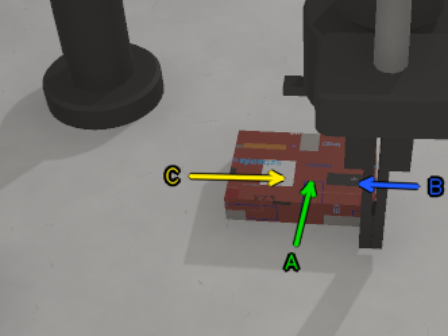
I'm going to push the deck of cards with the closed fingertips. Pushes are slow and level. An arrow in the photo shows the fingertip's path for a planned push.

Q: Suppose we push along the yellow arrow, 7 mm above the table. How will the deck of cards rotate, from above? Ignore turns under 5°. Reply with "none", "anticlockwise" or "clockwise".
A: none
